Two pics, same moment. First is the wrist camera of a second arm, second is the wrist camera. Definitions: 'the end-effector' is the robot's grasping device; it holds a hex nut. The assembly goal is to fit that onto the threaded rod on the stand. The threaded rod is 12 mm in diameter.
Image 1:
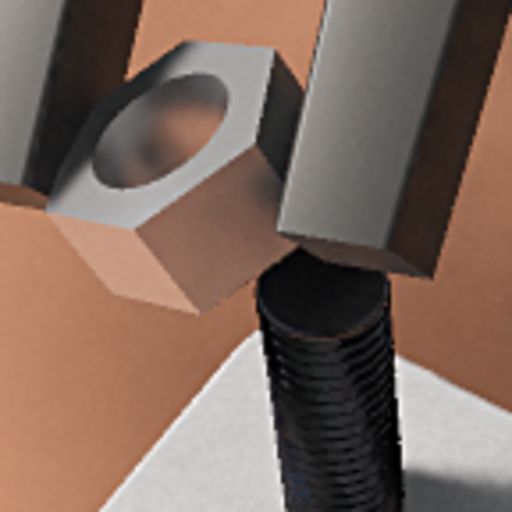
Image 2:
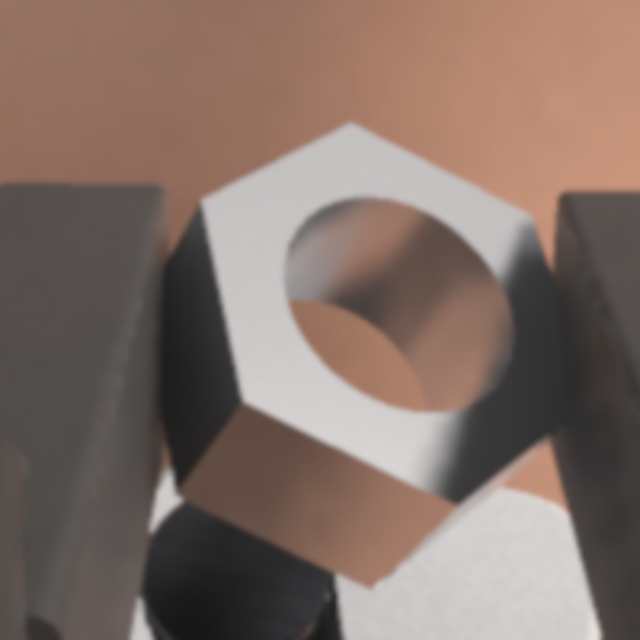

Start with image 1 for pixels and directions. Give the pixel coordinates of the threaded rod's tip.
(321, 282)
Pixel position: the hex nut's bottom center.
(225, 216)
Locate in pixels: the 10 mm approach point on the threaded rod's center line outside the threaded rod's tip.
(314, 207)
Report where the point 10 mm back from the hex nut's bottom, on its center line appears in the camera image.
(161, 131)
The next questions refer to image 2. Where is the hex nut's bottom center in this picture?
(322, 398)
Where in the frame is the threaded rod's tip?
(234, 568)
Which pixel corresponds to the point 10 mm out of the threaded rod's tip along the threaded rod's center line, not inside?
(213, 488)
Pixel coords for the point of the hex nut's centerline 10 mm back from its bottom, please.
(399, 302)
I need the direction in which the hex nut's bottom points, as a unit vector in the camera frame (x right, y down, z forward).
[-0.37, 0.57, 0.73]
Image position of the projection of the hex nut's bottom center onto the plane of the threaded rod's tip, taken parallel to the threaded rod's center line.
(336, 499)
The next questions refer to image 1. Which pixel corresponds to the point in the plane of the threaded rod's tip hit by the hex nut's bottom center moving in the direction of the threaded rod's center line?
(239, 305)
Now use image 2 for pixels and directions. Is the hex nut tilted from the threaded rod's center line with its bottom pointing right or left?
Left
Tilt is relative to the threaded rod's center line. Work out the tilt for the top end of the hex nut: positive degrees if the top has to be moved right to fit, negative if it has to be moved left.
-26°
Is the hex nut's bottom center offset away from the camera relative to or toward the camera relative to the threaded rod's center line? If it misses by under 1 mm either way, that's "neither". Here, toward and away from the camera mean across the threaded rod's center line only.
Away
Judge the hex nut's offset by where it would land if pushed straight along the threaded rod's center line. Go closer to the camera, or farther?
Closer.
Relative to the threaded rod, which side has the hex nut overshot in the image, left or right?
Right
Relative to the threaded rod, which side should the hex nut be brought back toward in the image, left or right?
Left
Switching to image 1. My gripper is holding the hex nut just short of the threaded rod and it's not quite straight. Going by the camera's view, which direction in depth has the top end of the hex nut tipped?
Away from the camera
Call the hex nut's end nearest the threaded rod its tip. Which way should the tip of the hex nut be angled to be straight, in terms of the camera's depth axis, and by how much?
Away from the camera, 12°
